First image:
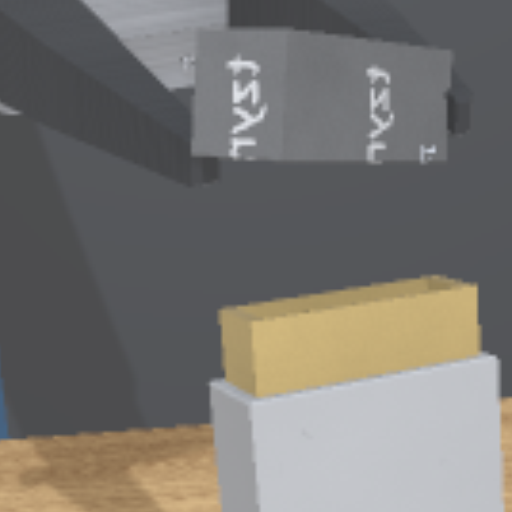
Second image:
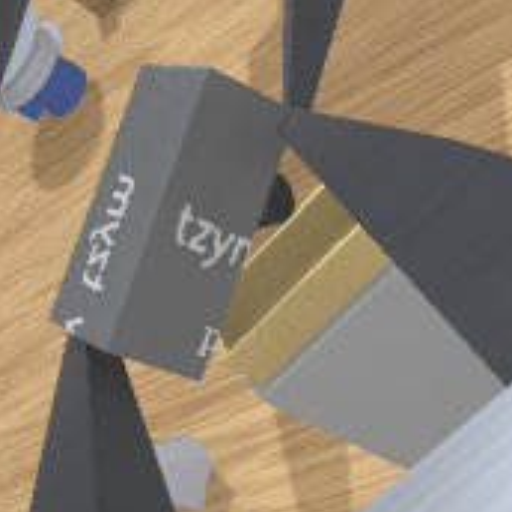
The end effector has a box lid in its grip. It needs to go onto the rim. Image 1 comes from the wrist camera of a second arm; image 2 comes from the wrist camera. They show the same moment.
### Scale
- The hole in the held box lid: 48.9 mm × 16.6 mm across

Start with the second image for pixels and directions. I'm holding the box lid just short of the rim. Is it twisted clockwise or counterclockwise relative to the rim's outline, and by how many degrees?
Counterclockwise, 27 degrees.
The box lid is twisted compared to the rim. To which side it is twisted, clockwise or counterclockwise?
Counterclockwise
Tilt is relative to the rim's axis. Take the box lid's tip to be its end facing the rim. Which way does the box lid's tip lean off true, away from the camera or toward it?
Toward
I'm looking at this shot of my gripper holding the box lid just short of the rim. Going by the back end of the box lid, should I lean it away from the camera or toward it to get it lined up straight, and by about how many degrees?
Toward the camera, 2°
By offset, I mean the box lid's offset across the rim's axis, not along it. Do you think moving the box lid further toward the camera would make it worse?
Yes
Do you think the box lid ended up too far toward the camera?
Yes
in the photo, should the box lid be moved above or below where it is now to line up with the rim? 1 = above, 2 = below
1
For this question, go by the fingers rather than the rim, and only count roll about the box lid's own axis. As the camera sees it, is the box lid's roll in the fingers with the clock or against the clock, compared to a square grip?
against the clock
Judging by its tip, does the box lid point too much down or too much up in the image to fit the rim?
up
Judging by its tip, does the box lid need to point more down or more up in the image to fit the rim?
down
